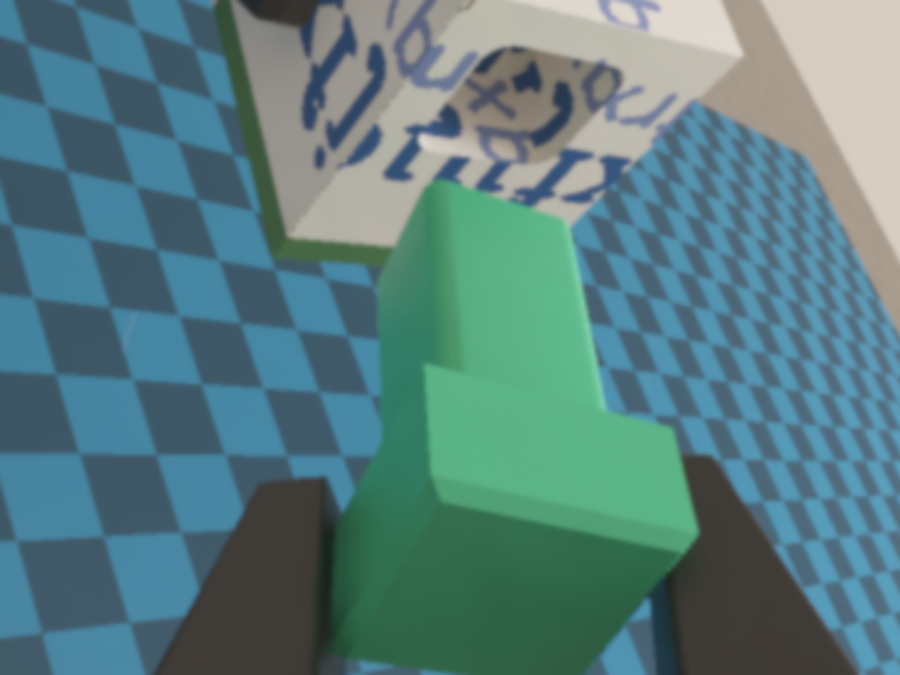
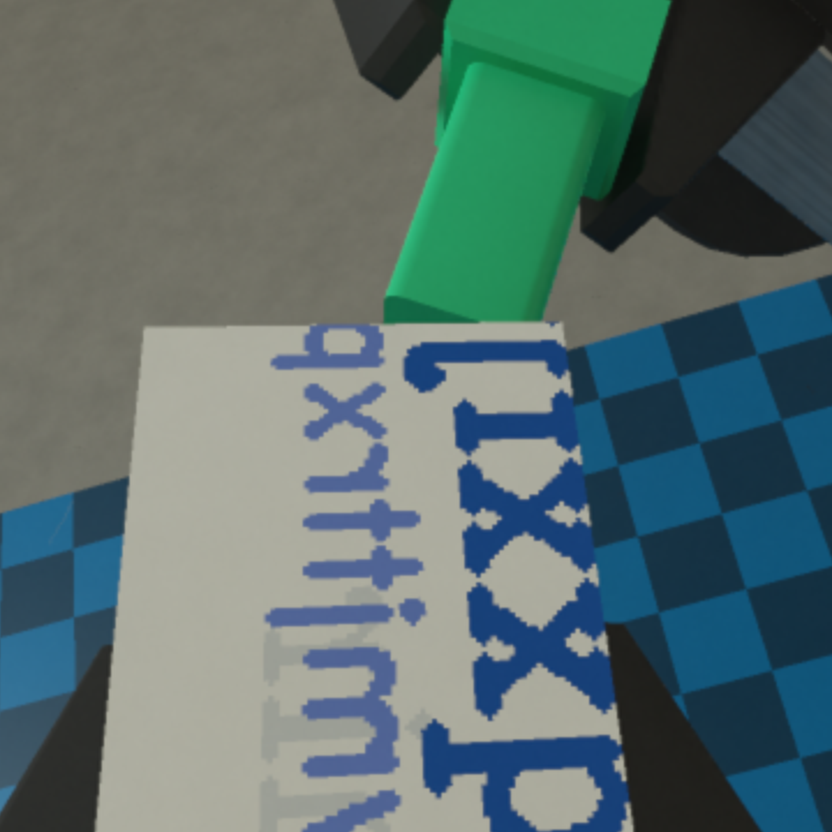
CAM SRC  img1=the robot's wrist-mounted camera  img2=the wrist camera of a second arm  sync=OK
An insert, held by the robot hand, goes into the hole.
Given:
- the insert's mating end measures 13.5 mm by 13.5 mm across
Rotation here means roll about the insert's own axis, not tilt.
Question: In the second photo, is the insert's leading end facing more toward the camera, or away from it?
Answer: Toward

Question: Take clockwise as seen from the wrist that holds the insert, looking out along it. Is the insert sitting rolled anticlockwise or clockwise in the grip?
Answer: Clockwise

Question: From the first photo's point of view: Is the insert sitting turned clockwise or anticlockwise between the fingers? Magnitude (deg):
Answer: 26 degrees clockwise
